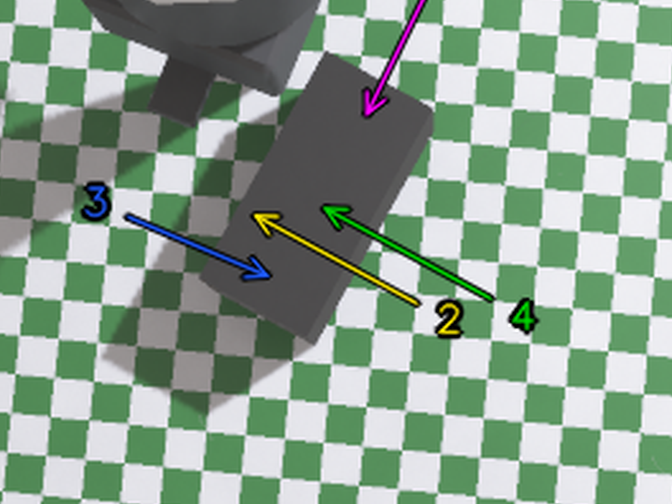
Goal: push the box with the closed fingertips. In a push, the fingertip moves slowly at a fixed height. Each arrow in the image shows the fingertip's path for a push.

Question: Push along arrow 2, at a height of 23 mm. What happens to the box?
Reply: It slides, and turns clockwise by about 45° (seen from above).
